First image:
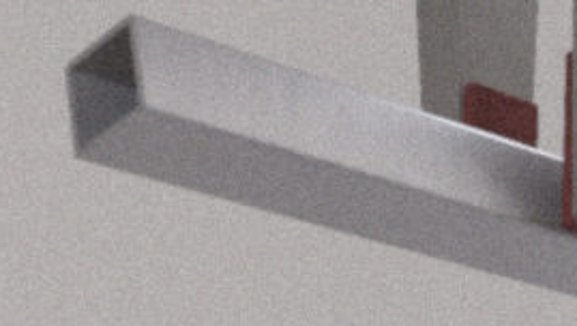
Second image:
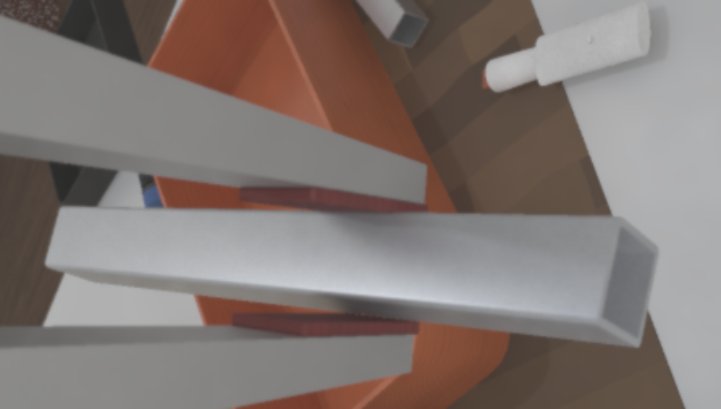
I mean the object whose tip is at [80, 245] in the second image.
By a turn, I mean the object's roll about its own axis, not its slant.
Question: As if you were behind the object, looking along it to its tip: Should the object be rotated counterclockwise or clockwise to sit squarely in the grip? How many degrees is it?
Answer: counterclockwise, 14°
